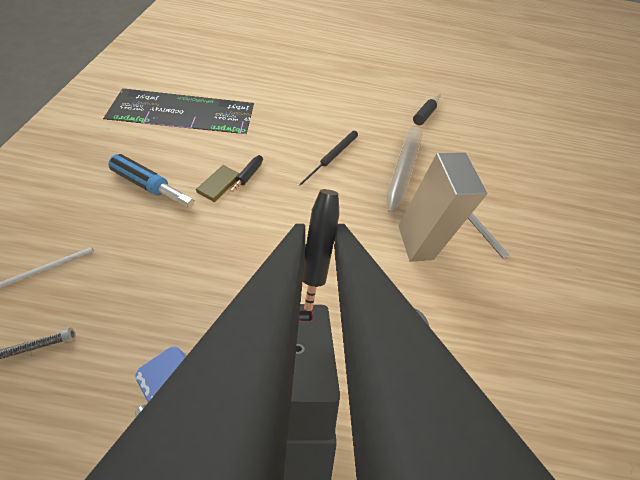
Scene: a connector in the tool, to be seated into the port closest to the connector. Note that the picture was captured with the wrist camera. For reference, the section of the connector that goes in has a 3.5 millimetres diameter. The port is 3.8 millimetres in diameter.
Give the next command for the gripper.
Tilt the connector's rear end 5° to the left, pivoting on its tip. Shift the connector 3.1 mm to the left and 0.9 mm further from the camera. Then push it straight in.
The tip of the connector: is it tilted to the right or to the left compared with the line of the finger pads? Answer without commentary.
left
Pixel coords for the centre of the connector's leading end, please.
(308, 309)
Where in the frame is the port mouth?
(297, 348)
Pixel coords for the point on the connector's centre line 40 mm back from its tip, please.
(324, 216)
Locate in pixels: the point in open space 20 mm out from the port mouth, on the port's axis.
(300, 310)
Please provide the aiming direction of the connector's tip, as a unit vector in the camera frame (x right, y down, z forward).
[-0.16, 0.90, 0.41]
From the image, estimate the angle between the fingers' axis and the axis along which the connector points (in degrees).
87°
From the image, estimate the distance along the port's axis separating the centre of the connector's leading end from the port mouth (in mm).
21.3 mm
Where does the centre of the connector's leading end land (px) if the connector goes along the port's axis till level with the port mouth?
(304, 350)
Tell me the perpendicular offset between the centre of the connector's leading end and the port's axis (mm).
3.2 mm
